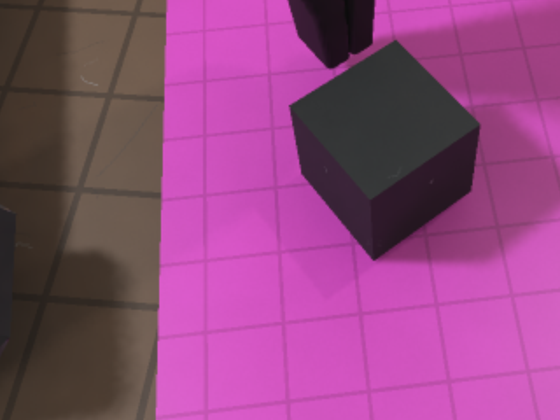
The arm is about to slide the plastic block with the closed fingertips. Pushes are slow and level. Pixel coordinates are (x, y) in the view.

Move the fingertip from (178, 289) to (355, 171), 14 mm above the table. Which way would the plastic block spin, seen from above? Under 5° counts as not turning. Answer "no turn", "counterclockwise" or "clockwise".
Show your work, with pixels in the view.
In the view, it goes mostly right.
The center of mass is at (384, 150).
The push's line passes through the center of mass.
Pushing right, through the center of mass, slides it with almost no turn.
Answer: no turn
